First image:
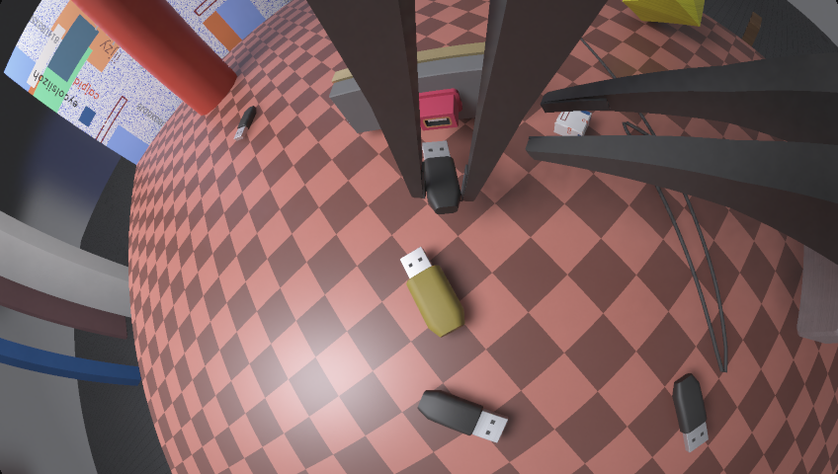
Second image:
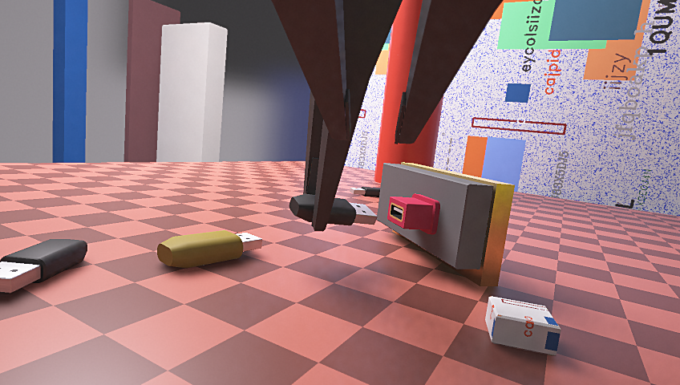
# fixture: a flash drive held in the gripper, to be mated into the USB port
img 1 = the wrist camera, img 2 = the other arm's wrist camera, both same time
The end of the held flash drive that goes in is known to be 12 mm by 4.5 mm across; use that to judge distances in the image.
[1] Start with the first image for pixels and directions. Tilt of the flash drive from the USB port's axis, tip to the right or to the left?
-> Left
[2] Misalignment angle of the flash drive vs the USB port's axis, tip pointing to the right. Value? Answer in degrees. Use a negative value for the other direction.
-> -10.7
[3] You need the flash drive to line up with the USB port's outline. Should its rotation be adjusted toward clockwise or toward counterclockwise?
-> It should be adjusted toward counterclockwise.
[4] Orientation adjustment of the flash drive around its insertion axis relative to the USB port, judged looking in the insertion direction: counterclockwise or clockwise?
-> counterclockwise
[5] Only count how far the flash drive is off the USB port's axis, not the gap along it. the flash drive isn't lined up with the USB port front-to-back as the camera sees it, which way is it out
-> back, away from the camera
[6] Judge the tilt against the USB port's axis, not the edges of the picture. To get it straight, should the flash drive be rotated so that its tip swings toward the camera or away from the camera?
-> Toward the camera
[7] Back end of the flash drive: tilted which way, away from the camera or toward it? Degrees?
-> Toward the camera, 9.3°
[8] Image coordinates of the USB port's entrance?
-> x=437, y=122
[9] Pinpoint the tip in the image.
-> x=434, y=144
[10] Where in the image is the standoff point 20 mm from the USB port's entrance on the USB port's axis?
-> x=435, y=154
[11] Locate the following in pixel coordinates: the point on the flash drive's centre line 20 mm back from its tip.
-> x=440, y=175
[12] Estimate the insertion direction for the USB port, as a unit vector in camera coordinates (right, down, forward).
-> [0.09, -0.94, 0.32]
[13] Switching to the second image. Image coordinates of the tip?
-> x=369, y=214
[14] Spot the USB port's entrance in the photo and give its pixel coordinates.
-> x=396, y=211
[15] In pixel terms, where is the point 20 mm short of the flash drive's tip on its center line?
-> x=332, y=210
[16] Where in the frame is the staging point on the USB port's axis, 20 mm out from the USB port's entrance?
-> x=356, y=210
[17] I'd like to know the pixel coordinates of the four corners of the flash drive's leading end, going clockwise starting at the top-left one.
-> x=365, y=204, x=378, y=216, x=374, y=225, x=361, y=212
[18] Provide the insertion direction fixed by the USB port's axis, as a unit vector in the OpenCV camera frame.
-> [0.95, 0.06, 0.30]
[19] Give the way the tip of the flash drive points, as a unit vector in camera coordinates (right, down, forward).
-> [0.85, 0.12, 0.52]
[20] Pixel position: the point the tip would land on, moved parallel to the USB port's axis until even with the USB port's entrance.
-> x=394, y=215
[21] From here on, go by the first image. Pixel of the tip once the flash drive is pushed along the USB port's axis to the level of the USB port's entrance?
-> x=436, y=125
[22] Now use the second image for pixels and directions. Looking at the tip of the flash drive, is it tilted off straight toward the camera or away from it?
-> Away
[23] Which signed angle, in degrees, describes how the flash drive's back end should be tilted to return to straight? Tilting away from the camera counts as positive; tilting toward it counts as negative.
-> +13.9°
